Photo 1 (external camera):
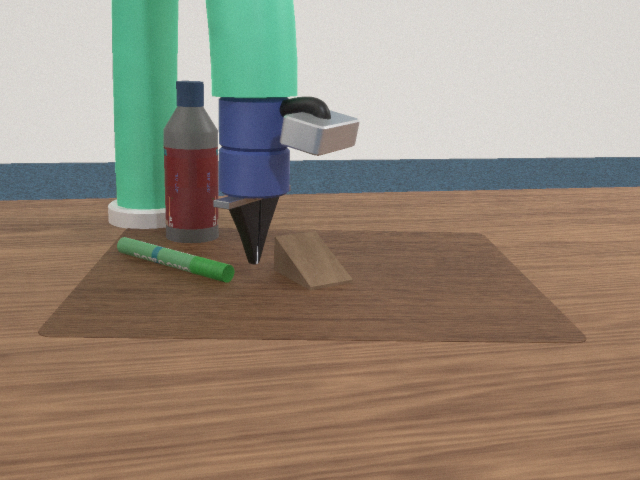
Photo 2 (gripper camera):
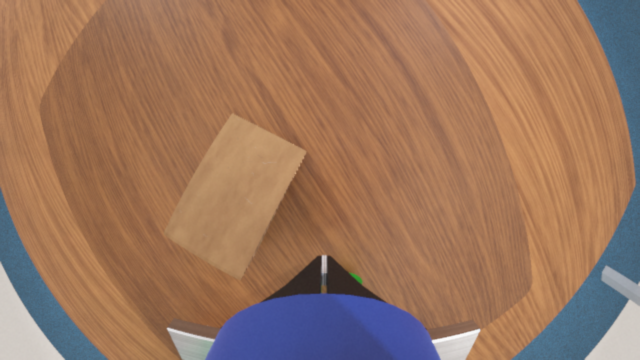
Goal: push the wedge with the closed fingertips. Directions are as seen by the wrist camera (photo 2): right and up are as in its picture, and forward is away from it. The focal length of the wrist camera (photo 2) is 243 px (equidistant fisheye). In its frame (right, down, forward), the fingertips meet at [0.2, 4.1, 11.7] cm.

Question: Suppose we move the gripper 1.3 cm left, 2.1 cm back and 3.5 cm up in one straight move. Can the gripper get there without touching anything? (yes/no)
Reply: yes
